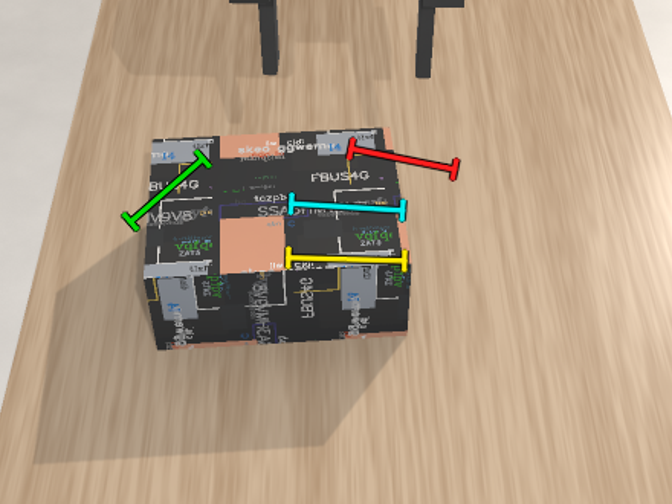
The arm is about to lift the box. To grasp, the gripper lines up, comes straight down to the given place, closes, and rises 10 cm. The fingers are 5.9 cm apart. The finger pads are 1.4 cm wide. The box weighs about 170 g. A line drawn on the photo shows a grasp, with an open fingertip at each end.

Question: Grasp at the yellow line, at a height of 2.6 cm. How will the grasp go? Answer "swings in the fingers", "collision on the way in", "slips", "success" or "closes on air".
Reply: collision on the way in
